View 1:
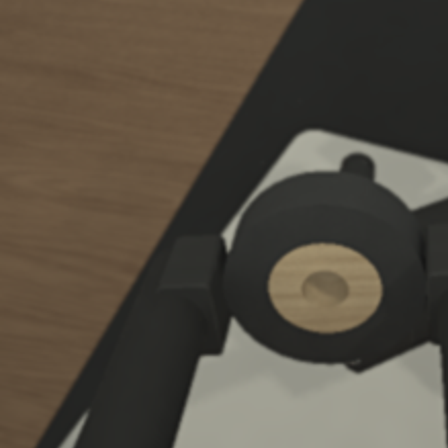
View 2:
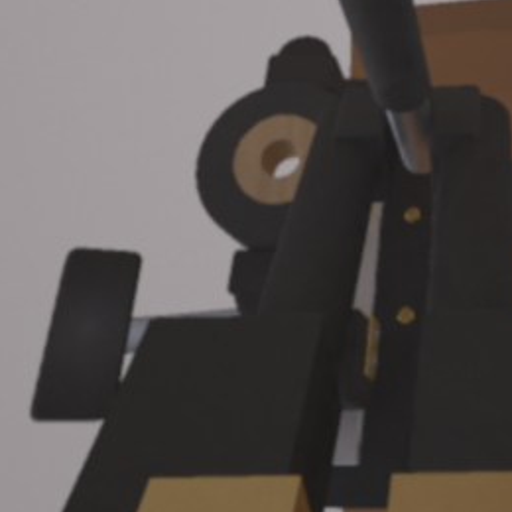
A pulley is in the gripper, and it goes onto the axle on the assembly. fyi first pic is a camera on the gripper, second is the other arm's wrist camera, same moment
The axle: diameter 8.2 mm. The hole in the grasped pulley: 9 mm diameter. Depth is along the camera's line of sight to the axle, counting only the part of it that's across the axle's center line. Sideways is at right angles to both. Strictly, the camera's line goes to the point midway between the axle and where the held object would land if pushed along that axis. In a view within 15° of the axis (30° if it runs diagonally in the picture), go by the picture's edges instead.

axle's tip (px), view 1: (349, 356)
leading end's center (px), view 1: (330, 249)
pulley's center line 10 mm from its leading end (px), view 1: (326, 280)
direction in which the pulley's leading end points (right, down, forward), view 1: [-0.02, -0.49, 0.87]
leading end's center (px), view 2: (280, 157)
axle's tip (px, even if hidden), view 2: (422, 158)
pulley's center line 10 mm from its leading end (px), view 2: (290, 172)
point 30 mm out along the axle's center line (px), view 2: (434, 199)
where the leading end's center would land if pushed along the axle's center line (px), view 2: (277, 153)
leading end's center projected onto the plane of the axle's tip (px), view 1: (330, 240)

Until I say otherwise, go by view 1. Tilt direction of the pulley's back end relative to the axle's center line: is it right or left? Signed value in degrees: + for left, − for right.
1

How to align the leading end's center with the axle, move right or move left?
right

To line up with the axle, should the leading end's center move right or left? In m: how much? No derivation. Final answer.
0.006 m right

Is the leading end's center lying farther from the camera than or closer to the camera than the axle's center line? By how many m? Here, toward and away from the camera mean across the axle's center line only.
0.032 m closer

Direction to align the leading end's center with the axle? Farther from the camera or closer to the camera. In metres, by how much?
0.032 m farther
